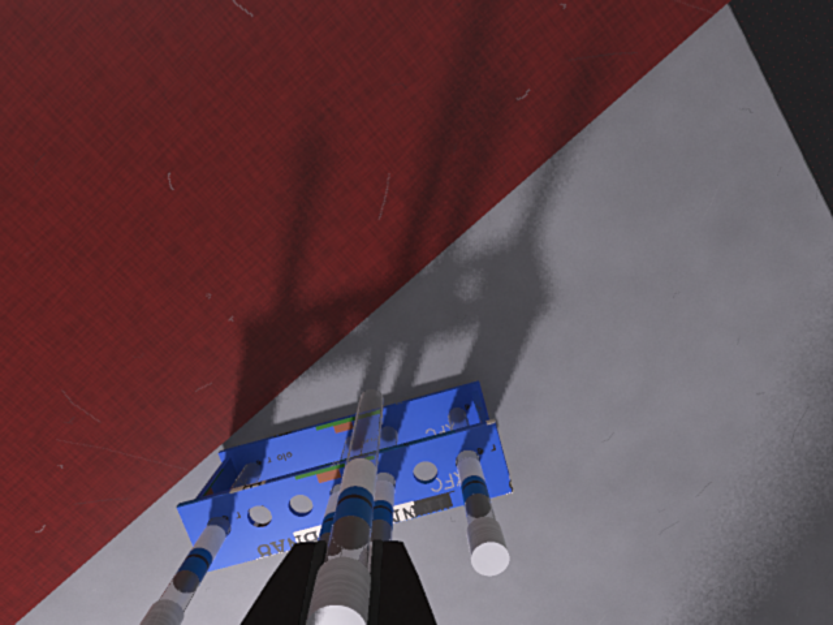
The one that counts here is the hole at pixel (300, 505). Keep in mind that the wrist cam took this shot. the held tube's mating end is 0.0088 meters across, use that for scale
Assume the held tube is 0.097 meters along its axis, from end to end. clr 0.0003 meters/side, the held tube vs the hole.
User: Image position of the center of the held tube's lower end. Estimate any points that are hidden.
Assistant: (371,399)
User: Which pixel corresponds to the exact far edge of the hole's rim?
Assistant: (297,516)
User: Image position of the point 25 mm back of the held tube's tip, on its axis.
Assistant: (366,432)
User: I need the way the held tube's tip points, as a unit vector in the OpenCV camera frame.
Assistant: [-0.02, -0.24, 0.97]
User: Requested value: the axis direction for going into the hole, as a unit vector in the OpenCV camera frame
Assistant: [-0.01, -0.20, 0.98]
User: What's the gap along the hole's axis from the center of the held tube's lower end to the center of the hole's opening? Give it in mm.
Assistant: 3 mm
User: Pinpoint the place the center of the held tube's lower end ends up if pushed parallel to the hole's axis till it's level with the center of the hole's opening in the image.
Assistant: (372,396)
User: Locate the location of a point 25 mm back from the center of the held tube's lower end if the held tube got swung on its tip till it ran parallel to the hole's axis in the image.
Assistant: (366,429)
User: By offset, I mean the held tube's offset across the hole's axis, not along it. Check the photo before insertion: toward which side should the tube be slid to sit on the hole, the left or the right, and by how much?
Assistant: The left, 14 mm
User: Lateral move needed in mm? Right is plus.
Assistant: -14 mm
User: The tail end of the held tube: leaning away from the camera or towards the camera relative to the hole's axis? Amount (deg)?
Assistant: 2° away
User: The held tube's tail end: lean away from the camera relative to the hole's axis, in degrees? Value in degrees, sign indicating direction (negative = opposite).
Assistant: 2
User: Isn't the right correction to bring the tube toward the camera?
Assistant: No
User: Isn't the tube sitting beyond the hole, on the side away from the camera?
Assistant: No
